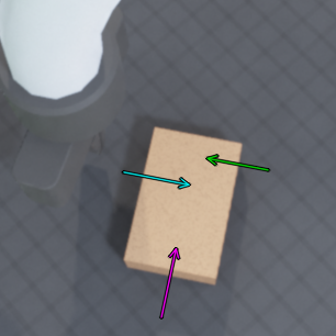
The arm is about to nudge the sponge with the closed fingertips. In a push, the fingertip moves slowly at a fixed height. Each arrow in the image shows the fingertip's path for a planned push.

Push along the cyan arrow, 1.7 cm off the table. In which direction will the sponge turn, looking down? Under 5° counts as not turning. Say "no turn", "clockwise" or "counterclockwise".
clockwise
